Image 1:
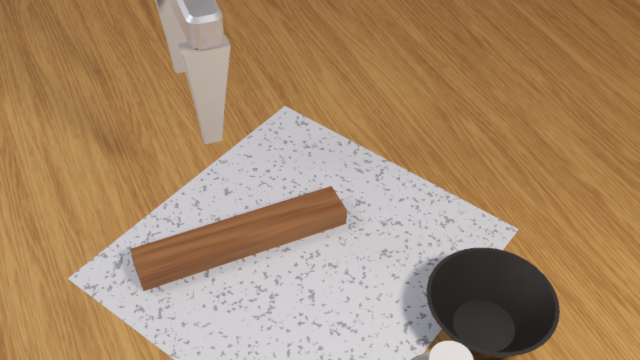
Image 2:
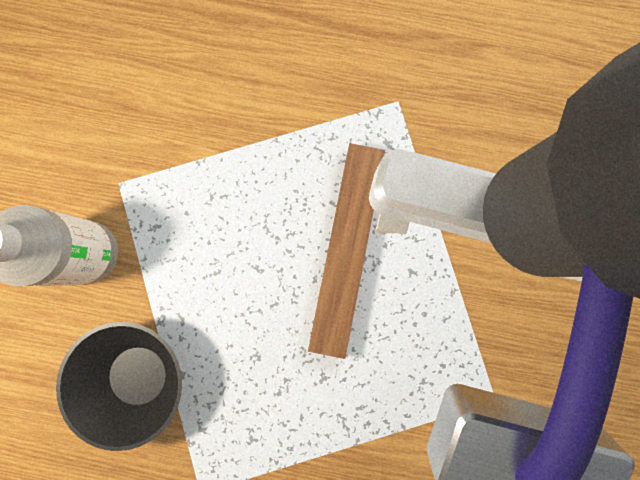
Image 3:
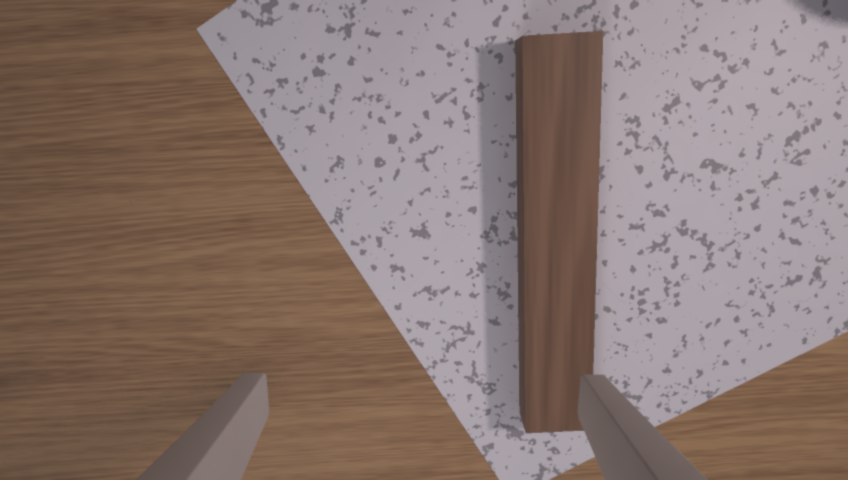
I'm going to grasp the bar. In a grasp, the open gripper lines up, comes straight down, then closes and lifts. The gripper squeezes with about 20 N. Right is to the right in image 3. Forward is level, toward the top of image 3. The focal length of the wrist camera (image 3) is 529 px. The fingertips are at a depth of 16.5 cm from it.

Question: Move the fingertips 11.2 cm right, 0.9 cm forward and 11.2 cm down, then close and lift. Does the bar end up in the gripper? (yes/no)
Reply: no
